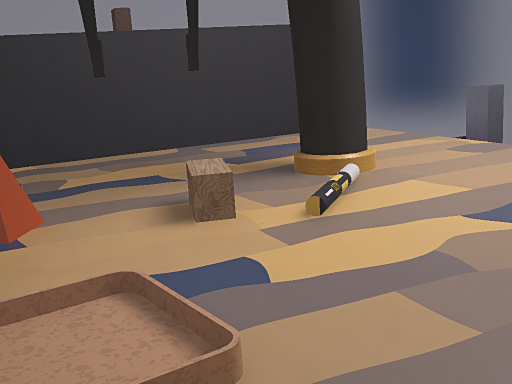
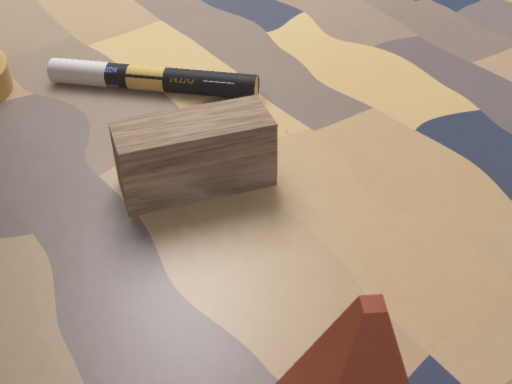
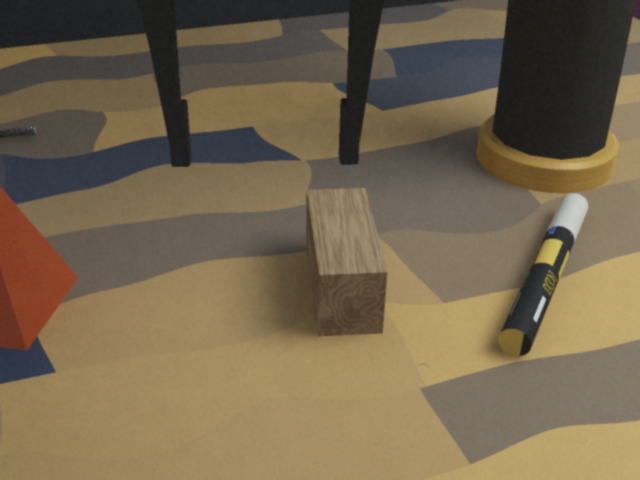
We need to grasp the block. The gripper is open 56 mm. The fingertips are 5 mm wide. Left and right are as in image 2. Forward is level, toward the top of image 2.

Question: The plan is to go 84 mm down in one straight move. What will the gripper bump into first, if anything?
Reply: Nothing
